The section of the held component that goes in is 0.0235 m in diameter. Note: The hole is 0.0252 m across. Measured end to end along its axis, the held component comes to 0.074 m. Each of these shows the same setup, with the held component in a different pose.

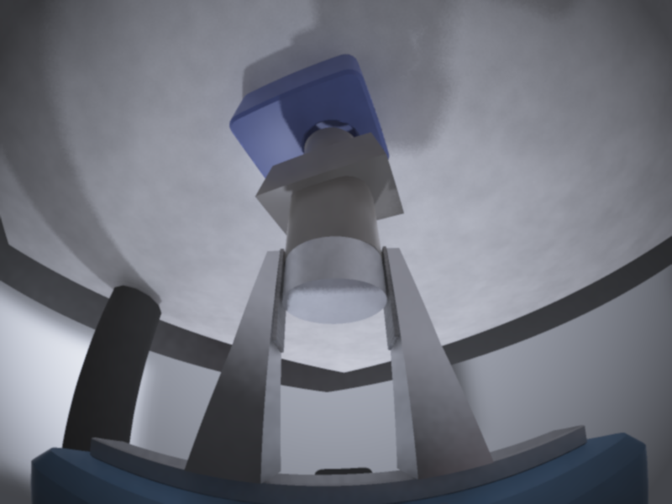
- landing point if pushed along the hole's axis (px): x=331, y=145
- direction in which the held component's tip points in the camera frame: [-0.02, -0.81, 0.59]

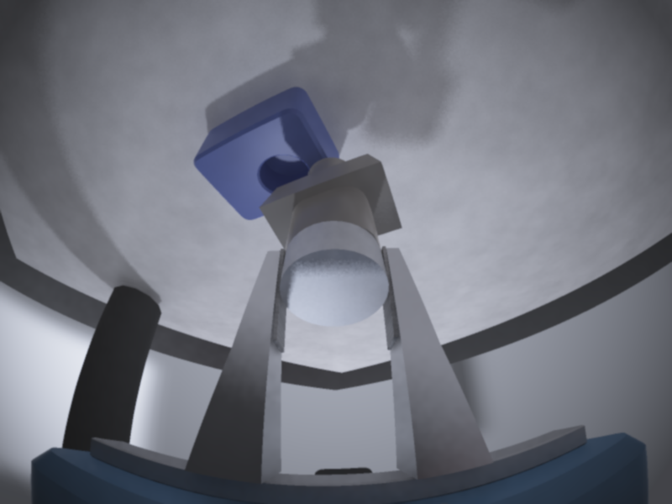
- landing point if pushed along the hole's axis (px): x=331, y=175
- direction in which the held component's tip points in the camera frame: [-0.02, -0.61, 0.79]

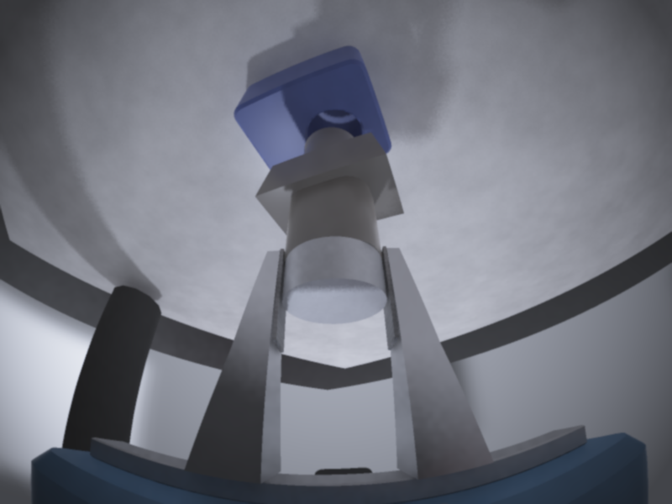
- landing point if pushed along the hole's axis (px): x=330, y=140
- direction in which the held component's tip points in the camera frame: [-0.02, -0.81, 0.59]

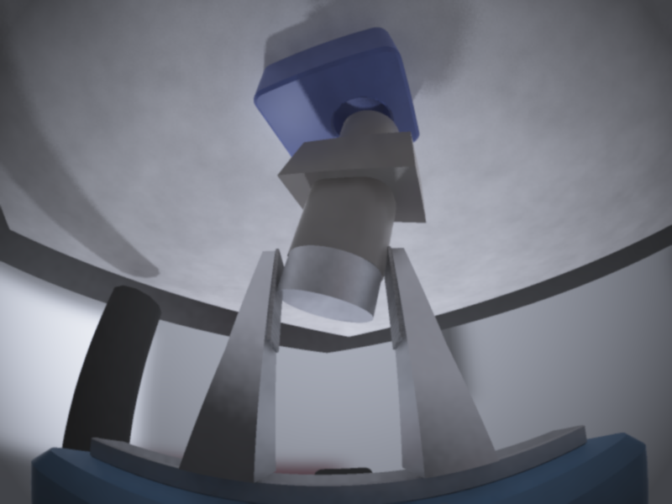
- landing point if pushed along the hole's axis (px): x=369, y=122
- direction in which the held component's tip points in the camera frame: [0.24, -0.88, 0.40]

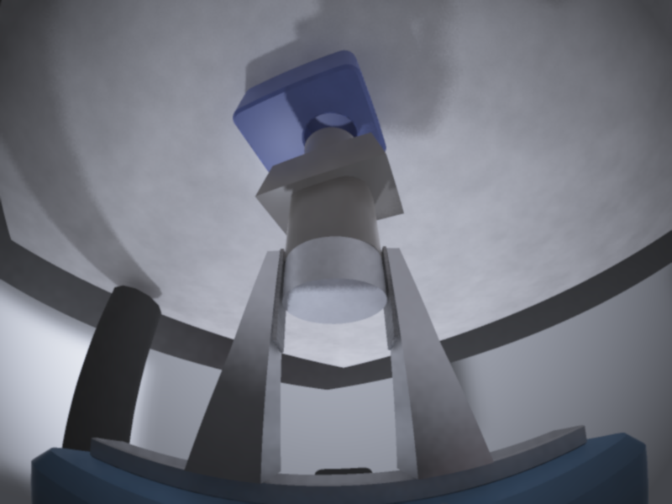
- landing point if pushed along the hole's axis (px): x=330, y=137
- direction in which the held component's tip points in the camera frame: [-0.02, -0.81, 0.59]

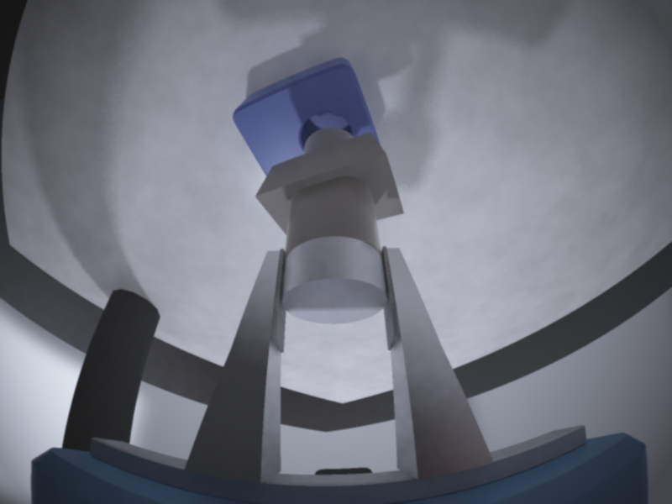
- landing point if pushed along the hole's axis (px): x=331, y=137
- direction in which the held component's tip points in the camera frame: [-0.02, -0.81, 0.59]

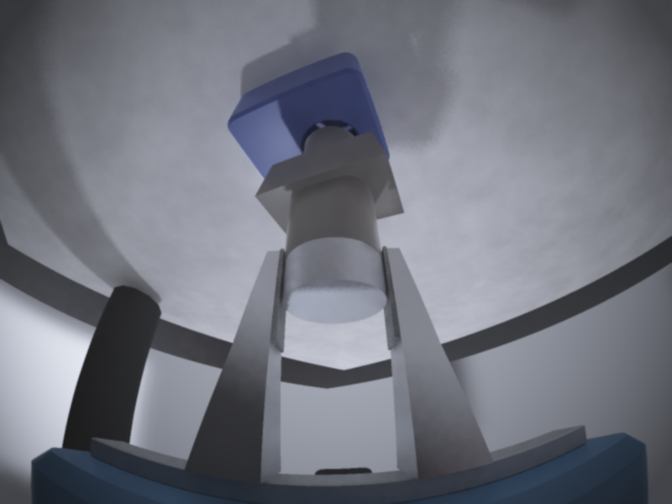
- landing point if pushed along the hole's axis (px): x=331, y=146
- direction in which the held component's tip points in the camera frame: [-0.02, -0.82, 0.58]

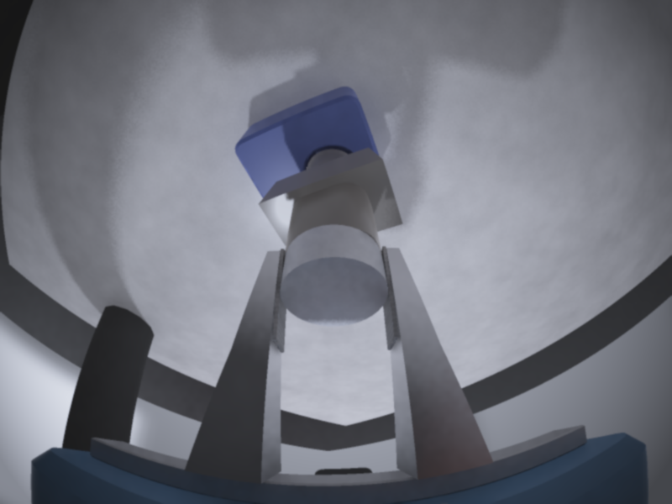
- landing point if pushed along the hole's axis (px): x=331, y=171
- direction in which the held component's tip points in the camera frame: [-0.02, -0.67, 0.74]
